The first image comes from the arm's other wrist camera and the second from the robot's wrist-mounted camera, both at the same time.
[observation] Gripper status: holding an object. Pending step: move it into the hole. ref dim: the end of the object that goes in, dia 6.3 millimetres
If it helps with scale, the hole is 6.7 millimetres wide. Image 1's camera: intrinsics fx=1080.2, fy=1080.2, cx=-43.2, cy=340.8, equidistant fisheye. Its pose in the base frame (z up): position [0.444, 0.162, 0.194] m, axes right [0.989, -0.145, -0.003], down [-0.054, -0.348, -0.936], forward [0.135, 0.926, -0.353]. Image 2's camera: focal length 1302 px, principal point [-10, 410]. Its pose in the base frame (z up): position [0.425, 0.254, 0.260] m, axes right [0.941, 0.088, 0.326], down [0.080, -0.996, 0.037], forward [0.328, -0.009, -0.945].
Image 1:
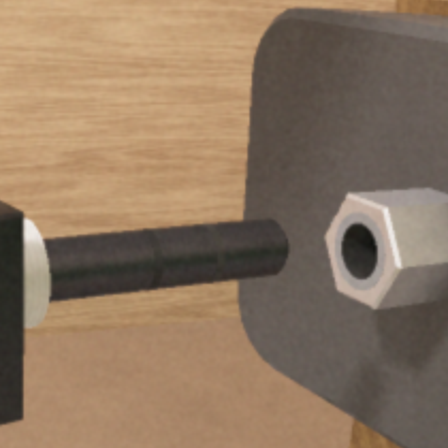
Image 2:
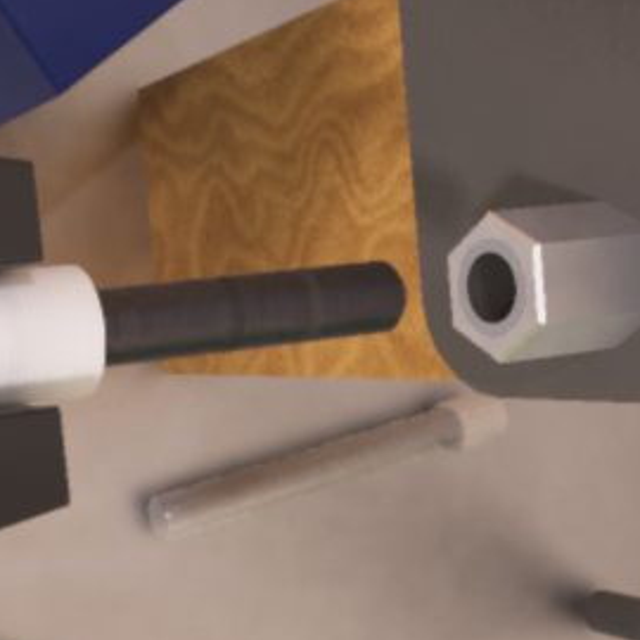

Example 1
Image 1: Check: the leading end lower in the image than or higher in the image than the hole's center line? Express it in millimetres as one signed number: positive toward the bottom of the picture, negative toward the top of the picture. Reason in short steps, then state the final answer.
Leading end at [276, 246], hole at [359, 251]
Gap along the axis ≈ 12.0 mm
Pushed straight in, it lands at [358, 238]
Its miss has a component of 13.2 px toward the top of the picture
Scale that way ≈ 8.66 px/mm
Offset = 13.2 / 8.66 = 1.5 mm
So: -1.5
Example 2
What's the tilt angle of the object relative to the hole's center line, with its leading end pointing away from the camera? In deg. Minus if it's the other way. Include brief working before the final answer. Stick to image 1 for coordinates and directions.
If it were straight, the object would be seen about 54° from end-on
It's seen about 54° from end-on
Its back end leans 54 - 54 = 0°
So: 0
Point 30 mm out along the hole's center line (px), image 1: [136, 275]
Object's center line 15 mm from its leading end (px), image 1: [160, 258]
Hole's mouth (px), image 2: [491, 288]
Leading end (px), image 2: [390, 295]
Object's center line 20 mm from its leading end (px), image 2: [187, 318]
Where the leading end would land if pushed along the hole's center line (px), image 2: [502, 282]
